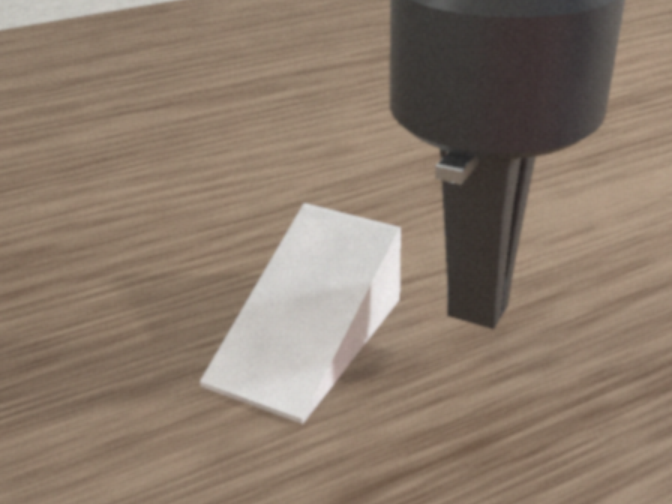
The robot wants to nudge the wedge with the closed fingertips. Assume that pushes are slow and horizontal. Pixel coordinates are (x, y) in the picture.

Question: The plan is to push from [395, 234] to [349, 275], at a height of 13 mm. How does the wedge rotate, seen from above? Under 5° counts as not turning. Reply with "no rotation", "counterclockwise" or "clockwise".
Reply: no rotation
